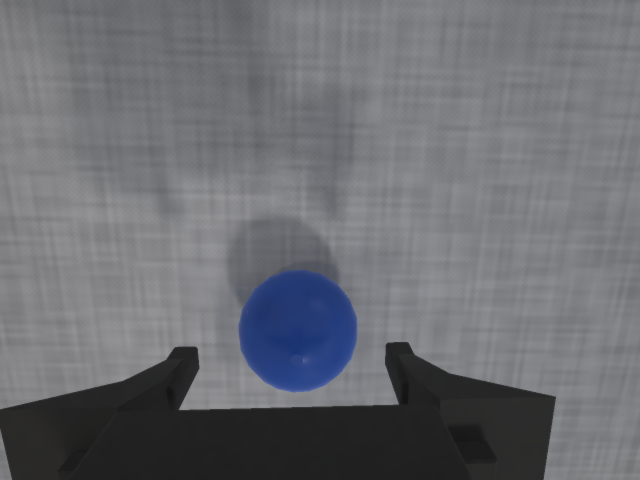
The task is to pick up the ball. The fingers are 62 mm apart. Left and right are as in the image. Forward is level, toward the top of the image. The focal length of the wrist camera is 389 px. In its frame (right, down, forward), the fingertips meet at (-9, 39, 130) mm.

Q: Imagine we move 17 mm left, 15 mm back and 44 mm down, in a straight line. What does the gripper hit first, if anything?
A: The ball

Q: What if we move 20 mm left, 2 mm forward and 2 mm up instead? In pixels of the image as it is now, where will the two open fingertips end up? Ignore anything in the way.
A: (134, 355) and (325, 350)

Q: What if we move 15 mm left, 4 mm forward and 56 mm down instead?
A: (198, 287) and (331, 285)

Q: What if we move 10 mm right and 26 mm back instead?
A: (232, 424) and (409, 420)

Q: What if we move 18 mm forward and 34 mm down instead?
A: (219, 274) and (371, 271)

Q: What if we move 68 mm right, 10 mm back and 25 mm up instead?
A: (422, 432) and (639, 426)

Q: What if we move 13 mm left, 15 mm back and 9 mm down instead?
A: (173, 383) and (344, 379)

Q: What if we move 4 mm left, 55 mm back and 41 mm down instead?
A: (224, 418) and (356, 414)
